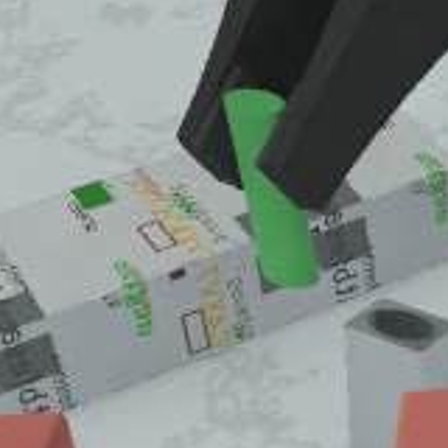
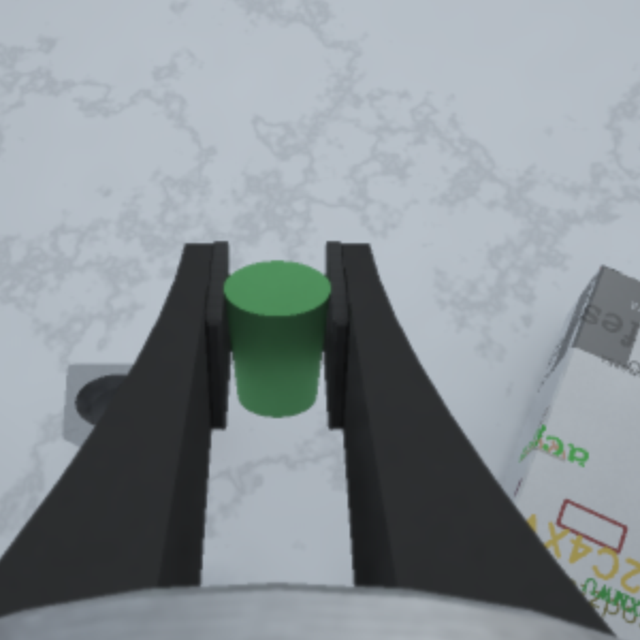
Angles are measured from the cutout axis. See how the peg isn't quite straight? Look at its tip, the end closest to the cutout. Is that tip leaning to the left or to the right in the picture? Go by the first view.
Right

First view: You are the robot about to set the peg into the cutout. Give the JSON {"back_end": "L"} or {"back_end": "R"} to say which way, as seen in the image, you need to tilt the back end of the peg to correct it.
{"back_end": "R"}

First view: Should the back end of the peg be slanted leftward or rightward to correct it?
It should be slanted rightward.

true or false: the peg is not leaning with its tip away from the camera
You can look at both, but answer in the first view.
false

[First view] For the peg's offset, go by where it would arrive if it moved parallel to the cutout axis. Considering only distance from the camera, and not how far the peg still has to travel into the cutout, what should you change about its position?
Move it closer to the camera

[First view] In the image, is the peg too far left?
Yes

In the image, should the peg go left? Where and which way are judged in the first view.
No

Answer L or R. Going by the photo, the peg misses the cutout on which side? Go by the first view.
L
